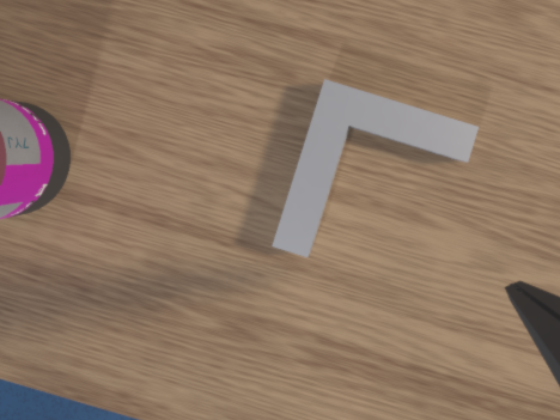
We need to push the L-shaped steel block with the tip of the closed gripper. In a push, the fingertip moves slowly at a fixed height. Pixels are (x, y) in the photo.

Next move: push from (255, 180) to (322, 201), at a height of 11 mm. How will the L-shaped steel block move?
It slides, and turns counterclockwise by about 20° (seen from above).
